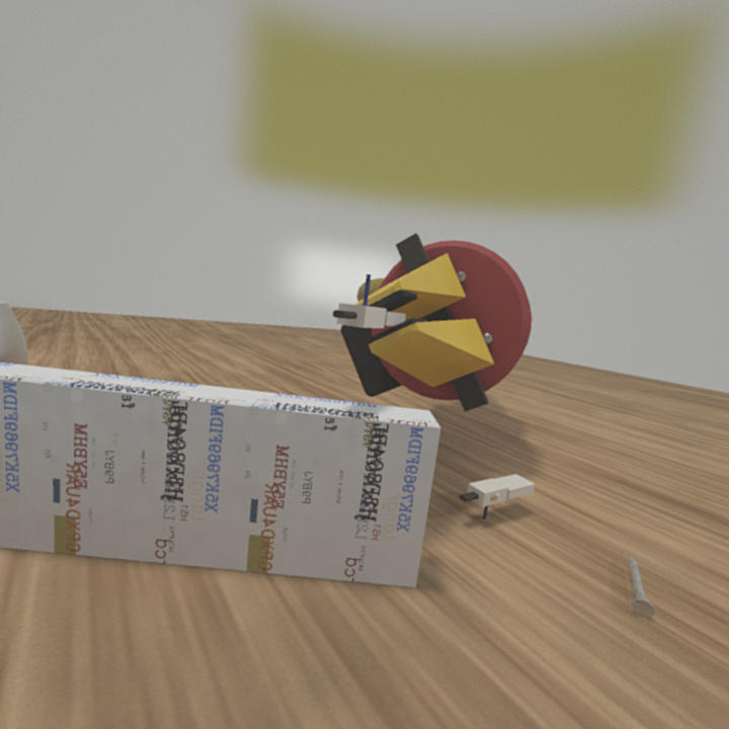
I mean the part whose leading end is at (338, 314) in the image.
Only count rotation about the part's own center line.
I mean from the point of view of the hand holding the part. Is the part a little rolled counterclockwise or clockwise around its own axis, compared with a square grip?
counterclockwise
